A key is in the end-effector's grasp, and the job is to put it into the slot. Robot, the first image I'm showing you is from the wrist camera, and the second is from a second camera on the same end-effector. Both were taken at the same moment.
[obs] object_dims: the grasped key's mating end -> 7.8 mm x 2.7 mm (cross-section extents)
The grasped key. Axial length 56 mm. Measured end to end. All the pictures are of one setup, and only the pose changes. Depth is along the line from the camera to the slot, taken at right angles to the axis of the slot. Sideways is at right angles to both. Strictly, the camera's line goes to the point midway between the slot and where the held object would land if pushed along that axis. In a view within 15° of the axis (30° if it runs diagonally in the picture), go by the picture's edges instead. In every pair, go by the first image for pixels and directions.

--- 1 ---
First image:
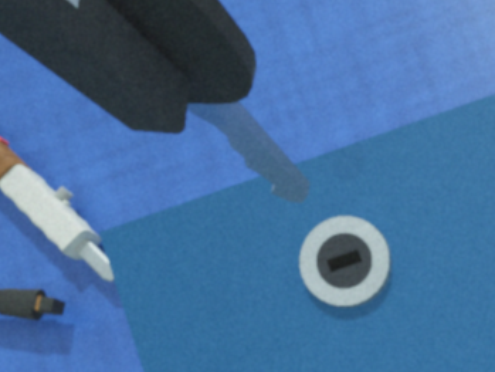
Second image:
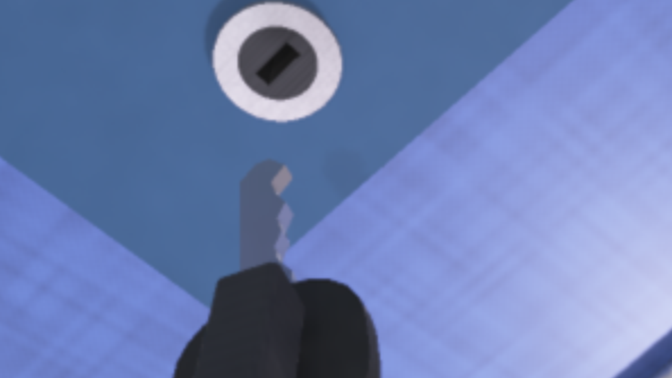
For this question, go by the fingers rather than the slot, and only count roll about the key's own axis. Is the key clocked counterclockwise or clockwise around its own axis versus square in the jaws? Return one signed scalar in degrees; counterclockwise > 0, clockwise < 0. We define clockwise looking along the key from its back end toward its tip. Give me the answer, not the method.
0.1
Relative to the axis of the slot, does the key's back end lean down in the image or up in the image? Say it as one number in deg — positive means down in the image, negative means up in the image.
-9.3
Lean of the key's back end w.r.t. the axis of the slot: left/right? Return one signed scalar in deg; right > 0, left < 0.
-1.7
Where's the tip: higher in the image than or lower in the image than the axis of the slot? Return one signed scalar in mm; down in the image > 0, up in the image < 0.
-5

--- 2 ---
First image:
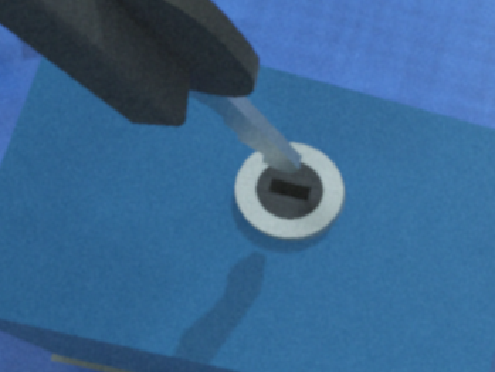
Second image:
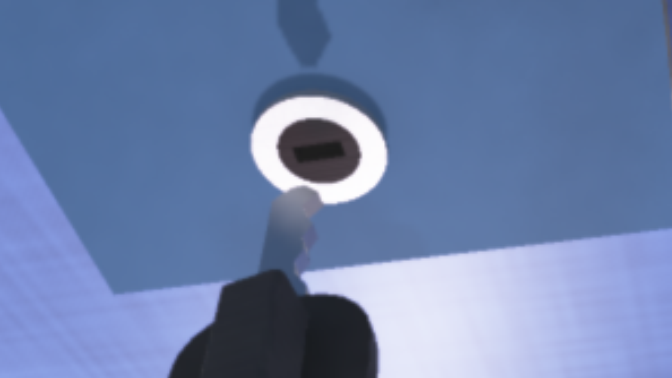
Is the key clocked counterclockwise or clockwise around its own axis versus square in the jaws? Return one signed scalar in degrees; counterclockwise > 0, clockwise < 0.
-6.6
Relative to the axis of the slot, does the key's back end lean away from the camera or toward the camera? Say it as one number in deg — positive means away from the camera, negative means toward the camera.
-0.6
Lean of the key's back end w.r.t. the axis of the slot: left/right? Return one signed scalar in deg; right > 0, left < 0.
-9.6

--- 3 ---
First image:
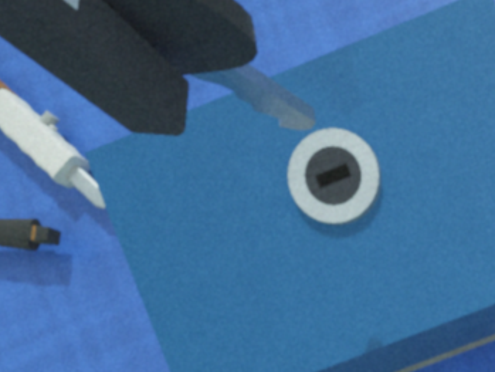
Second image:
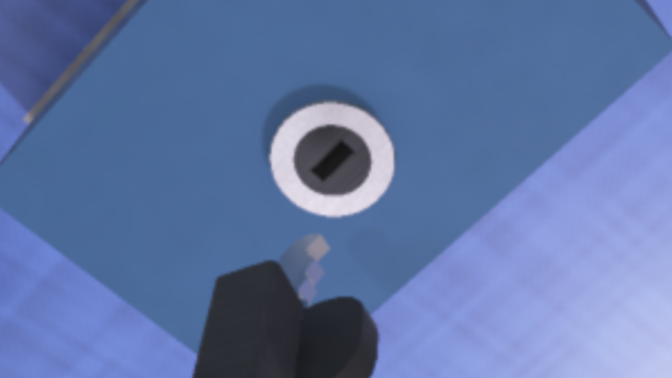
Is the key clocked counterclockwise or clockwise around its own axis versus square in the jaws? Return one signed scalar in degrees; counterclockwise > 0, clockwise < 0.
7.6
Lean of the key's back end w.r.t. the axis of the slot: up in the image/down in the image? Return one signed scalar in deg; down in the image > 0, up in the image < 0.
4.9
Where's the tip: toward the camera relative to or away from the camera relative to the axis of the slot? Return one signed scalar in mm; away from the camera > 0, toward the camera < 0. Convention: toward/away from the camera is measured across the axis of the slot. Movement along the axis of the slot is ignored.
-2

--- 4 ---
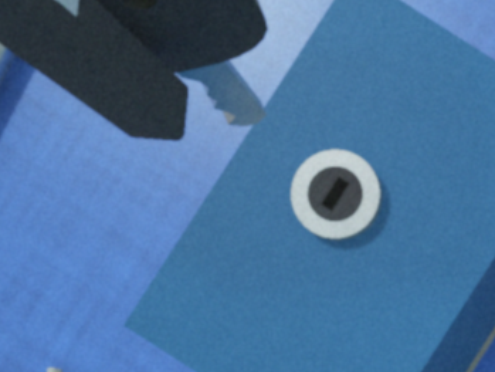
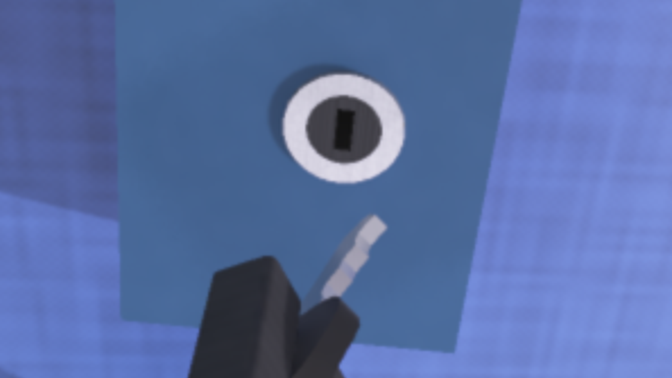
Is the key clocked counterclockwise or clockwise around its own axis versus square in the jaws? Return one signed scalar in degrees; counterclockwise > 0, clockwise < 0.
24.7
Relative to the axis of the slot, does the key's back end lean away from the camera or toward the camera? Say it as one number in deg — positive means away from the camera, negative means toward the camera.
-15.9
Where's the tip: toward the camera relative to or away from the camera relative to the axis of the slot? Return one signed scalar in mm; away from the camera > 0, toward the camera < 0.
6

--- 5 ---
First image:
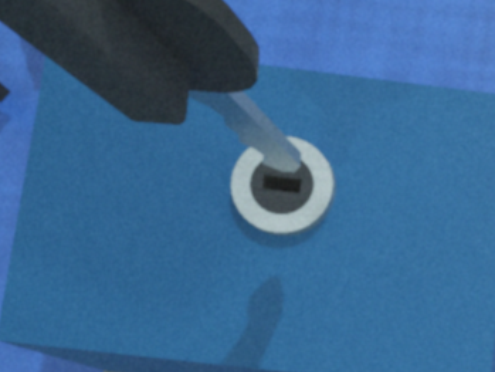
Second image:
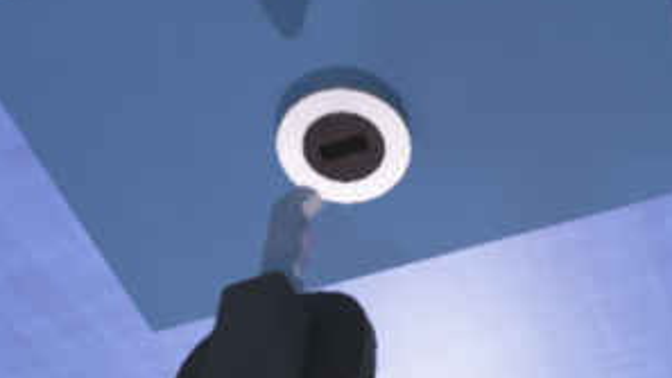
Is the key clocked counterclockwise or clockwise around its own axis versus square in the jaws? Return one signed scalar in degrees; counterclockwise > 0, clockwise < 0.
0.0
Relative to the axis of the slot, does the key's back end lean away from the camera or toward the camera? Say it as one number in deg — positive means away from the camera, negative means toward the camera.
-0.3
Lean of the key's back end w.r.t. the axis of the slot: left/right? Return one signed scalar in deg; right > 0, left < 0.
-2.2
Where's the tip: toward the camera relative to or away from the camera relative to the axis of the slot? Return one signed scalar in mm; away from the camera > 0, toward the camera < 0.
-5

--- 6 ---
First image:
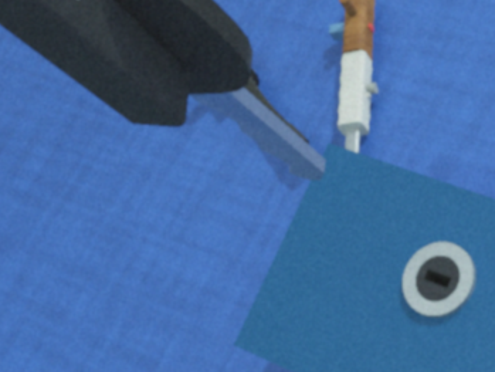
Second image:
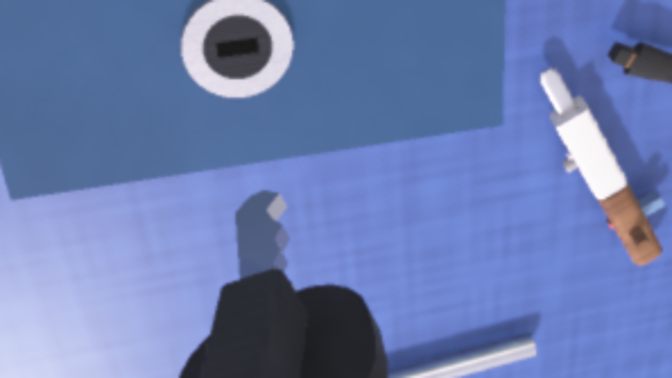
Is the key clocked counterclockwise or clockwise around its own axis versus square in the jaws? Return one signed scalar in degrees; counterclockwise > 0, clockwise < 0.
0.3
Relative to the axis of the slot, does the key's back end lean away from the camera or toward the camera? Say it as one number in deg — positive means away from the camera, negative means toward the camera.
-4.6
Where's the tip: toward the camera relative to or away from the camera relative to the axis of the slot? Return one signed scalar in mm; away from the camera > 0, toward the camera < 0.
-3
